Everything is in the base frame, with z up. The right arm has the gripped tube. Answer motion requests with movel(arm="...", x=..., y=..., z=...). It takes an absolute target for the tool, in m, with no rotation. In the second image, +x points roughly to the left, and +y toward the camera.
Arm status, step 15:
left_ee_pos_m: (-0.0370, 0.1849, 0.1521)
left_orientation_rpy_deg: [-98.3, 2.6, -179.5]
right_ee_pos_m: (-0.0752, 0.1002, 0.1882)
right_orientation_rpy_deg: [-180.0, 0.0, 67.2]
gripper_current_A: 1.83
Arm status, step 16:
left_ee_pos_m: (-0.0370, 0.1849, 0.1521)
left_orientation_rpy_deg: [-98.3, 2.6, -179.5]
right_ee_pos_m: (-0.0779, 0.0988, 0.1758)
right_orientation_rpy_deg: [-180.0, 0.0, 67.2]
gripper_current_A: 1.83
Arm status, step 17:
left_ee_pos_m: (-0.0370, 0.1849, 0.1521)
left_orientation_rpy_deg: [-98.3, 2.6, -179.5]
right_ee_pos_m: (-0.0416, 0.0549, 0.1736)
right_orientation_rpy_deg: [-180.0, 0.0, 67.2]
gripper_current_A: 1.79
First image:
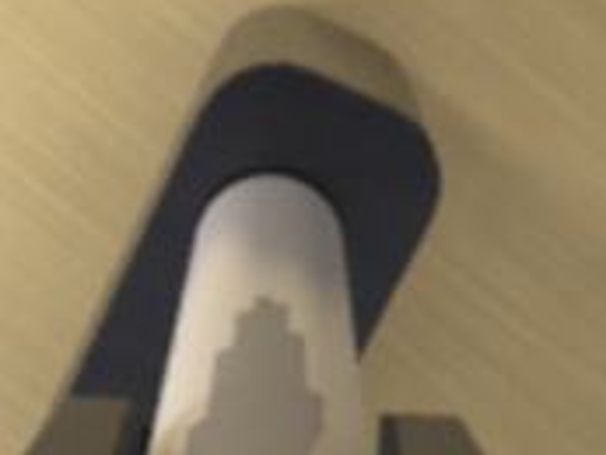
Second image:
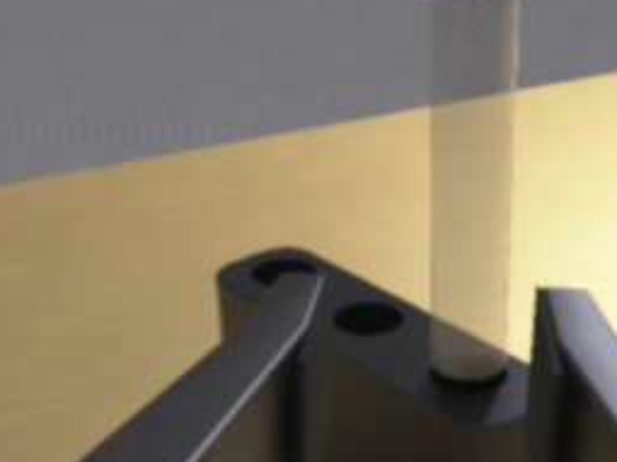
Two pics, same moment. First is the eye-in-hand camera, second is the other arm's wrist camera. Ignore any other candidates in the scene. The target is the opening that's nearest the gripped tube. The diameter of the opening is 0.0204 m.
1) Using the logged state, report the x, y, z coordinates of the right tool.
(-0.0416, 0.0549, 0.1736)
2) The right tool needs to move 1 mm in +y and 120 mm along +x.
movel(arm="right", x=0.0784, y=0.0559, z=0.1736)
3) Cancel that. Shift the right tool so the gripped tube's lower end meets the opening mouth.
movel(arm="right", x=-0.0416, y=0.0549, z=0.1704)
